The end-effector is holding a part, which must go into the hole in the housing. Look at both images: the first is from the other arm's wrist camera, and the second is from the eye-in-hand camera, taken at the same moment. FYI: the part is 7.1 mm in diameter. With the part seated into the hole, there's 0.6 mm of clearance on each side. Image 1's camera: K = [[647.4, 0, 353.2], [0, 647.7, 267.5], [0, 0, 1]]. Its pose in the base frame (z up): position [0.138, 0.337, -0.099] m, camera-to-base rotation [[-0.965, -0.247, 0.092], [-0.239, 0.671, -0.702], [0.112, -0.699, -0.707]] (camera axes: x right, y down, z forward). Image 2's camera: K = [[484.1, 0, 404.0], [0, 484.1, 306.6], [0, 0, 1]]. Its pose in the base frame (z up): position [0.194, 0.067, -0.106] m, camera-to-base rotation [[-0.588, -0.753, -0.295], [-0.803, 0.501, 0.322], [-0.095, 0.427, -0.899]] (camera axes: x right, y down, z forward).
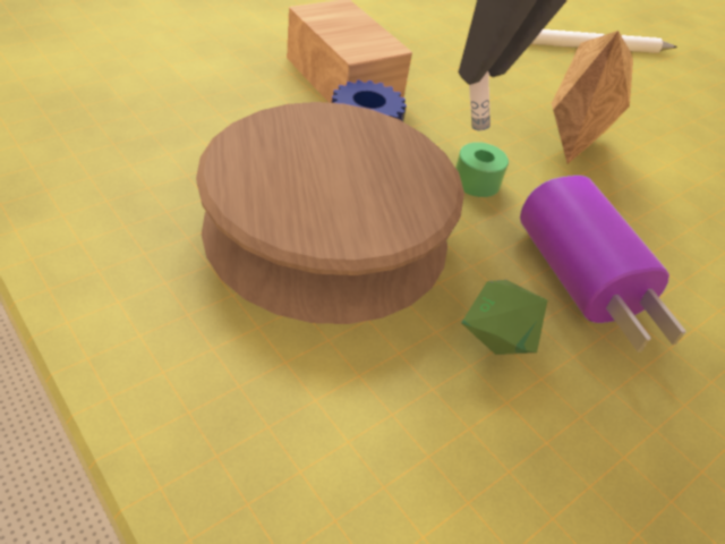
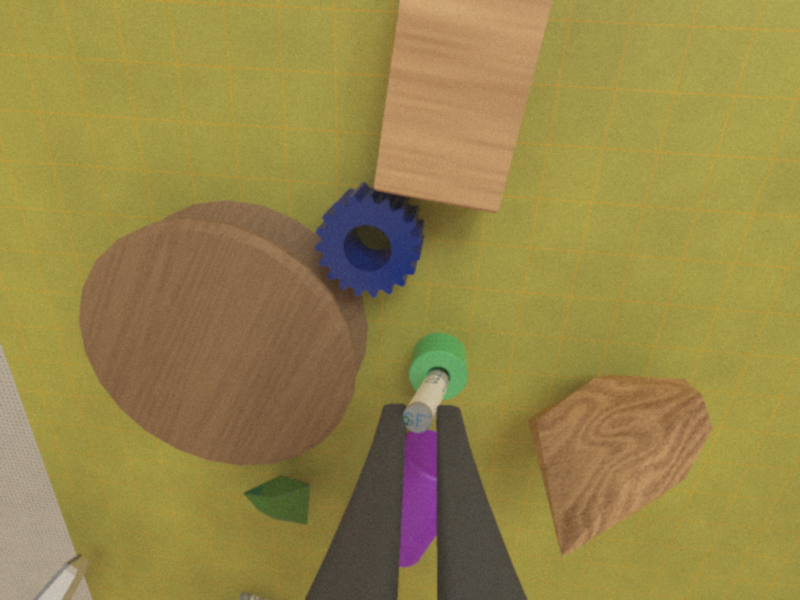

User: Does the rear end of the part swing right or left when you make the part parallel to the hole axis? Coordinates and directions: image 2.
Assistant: Right

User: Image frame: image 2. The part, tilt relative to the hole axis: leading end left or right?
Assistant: Right

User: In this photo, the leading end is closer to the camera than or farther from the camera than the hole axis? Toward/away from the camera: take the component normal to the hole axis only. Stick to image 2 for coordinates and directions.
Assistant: Closer

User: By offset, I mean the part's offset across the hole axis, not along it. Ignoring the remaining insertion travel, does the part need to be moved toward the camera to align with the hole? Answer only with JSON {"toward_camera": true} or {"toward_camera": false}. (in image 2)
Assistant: {"toward_camera": false}

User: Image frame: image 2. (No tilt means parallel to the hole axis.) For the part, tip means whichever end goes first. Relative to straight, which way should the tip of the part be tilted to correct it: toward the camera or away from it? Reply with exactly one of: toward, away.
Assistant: toward
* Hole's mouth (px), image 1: (484, 156)
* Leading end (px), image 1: (481, 126)
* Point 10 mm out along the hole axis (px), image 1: (491, 134)
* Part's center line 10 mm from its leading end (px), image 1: (479, 101)
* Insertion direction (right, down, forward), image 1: [-0.11, 0.70, 0.71]
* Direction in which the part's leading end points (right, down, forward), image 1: [0.17, 0.76, 0.63]
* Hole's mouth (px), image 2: (437, 377)
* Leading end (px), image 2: (437, 381)
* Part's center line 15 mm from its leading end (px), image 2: (427, 398)
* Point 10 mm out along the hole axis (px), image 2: (436, 395)
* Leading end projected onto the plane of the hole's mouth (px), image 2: (438, 363)
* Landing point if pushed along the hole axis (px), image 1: (474, 149)

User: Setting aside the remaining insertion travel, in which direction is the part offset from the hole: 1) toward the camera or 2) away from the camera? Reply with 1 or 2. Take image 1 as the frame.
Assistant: 2

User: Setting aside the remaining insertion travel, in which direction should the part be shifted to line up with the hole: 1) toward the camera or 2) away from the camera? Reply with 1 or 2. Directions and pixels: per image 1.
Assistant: 1
